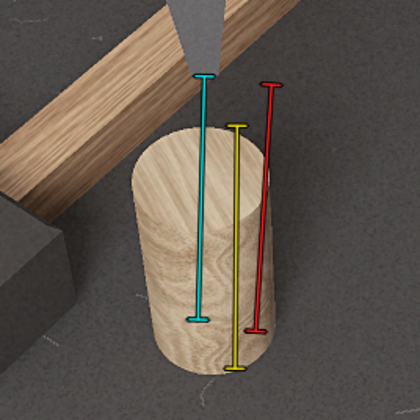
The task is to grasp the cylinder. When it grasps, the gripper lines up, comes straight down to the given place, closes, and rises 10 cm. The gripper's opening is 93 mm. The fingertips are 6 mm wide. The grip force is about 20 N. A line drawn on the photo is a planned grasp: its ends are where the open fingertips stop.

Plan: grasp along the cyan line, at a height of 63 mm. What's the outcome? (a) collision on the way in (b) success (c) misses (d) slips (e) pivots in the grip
b
